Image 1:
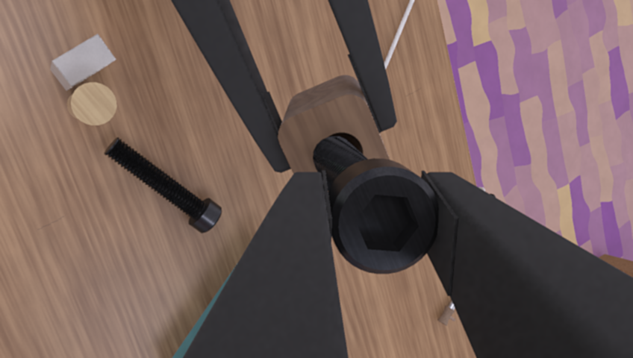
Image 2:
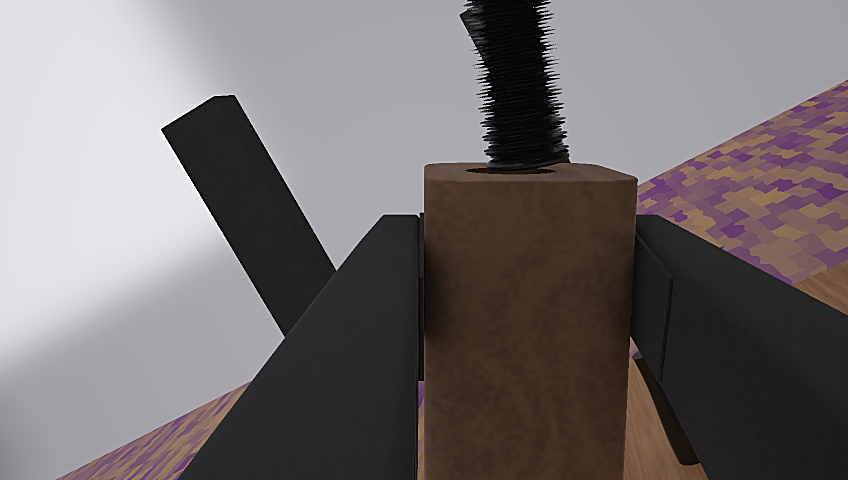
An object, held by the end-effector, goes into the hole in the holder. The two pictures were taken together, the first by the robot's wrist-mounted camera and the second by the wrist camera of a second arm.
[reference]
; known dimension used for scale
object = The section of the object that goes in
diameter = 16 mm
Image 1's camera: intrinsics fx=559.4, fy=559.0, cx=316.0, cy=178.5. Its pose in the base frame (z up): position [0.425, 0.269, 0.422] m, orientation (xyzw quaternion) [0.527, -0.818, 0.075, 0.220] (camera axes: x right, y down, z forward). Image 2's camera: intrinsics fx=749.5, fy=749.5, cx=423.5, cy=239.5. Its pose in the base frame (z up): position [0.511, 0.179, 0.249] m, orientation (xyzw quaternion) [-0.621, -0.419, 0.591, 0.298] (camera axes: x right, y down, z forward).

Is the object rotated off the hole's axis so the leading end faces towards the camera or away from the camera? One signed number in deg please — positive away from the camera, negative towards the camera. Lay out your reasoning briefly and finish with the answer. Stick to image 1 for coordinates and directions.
Leading end at (332, 156)
50 mm back along its center line: (355, 183)
If it were straight, that would be at (334, 201)
The difference has a component of 16.1 px towards the camera
At about 3.22 px/mm, that's 16.1 / 3.22 = 5.0 mm
Its back end leans asin(5.0 / 50) = 6° that way, so its leading end points away from the camera
Answer: 6

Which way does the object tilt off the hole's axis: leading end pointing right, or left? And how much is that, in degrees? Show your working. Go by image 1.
Leading end at (332, 156)
50 mm back along its center line: (355, 183)
If it were straight, that would be at (334, 201)
The difference has a component of 21.8 px right
At about 3.42 px/mm, that's 21.8 / 3.42 = 6.4 mm
Its back end leans asin(6.4 / 50) = 7° that way, so its leading end points left
Answer: Left, 7°
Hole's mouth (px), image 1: (341, 153)
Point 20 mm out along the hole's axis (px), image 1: (342, 168)
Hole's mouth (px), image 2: (510, 170)
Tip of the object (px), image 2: (527, 163)
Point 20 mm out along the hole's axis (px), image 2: (512, 60)
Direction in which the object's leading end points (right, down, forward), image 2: [0.15, 0.96, 0.22]
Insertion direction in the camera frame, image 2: [0.00, 0.99, 0.17]
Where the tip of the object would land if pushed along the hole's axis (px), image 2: (527, 170)
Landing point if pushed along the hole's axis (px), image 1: (332, 155)
